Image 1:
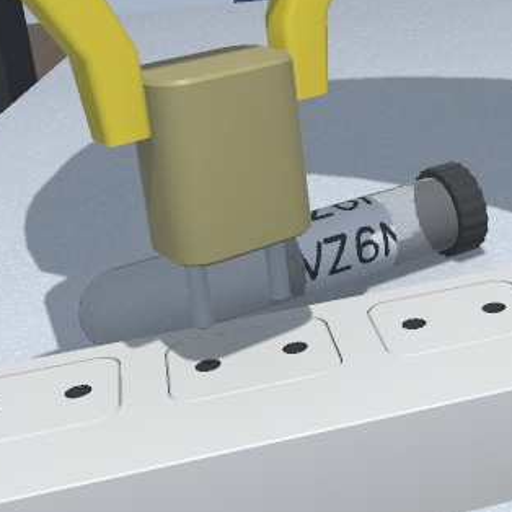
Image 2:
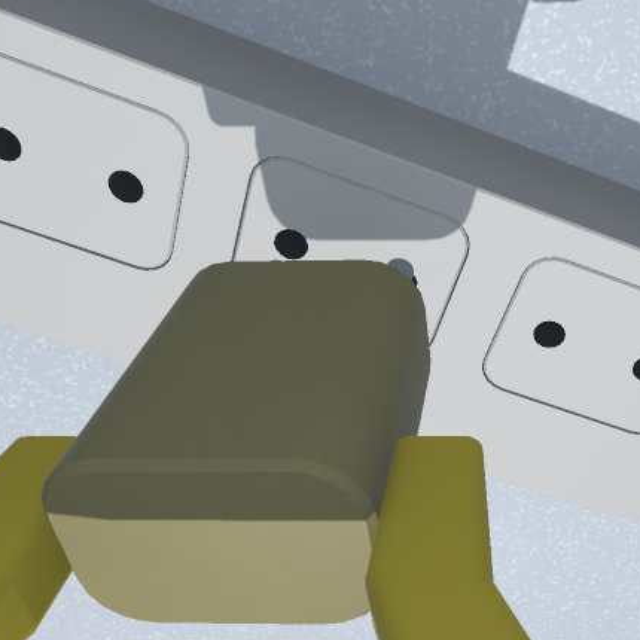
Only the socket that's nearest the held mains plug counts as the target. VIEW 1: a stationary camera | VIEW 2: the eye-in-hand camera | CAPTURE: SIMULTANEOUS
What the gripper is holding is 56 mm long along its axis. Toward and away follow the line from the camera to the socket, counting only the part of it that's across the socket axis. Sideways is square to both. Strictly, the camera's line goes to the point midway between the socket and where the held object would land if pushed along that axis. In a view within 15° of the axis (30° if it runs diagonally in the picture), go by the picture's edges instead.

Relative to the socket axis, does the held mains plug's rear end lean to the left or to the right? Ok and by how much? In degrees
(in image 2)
1° right
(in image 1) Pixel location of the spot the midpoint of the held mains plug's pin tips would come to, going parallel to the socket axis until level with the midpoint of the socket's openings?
(248, 348)
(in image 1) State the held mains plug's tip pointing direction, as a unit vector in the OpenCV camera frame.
[0.07, 0.95, 0.29]
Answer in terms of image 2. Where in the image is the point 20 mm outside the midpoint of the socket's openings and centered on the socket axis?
(317, 329)
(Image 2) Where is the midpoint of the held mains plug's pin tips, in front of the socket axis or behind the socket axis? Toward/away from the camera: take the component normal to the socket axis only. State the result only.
In front
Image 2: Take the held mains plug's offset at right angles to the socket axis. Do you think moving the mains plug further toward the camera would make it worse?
Yes
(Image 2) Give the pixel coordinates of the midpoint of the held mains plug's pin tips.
(339, 269)
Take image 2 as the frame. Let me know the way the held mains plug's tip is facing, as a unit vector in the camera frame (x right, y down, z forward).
[0.04, -0.55, 0.84]
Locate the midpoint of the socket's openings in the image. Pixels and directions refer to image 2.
(346, 263)
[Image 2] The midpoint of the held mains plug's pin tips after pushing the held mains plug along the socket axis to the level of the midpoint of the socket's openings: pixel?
(351, 243)
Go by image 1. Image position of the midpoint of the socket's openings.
(251, 356)
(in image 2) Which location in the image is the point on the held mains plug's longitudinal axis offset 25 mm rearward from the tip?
(298, 364)
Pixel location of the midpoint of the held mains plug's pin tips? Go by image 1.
(243, 311)
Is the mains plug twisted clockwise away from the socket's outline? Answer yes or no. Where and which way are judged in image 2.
No
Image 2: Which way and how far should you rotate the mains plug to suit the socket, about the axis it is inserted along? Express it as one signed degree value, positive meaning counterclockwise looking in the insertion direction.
-23°
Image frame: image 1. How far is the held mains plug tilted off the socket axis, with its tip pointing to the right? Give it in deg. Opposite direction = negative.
-1
